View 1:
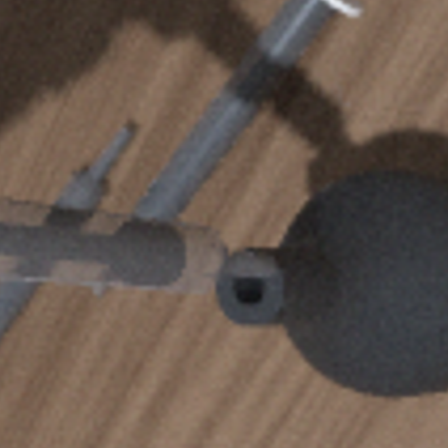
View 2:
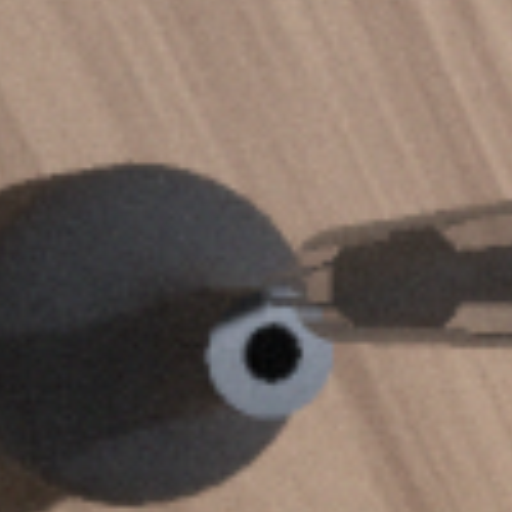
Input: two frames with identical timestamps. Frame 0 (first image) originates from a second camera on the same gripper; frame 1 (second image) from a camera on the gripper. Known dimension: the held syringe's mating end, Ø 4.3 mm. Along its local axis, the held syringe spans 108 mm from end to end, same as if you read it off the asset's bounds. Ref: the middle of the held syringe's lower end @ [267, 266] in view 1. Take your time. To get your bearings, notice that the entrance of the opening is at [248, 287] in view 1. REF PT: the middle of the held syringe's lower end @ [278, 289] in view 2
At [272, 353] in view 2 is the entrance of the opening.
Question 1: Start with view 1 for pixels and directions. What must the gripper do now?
Swing the held syringe's tail end 4 degrees down in the image, pivoting on its tip. Shift the held syringe 3.3 mm down in the image and 5.5 mm away from the camera. Then push it straight in.
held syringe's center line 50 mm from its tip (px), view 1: [54, 244]
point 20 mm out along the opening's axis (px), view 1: [172, 290]
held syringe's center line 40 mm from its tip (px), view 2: [445, 278]
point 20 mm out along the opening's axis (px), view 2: [355, 365]
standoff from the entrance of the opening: 3.0 mm
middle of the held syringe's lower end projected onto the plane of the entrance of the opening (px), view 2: [267, 288]
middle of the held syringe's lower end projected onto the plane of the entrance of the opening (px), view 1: [278, 266]
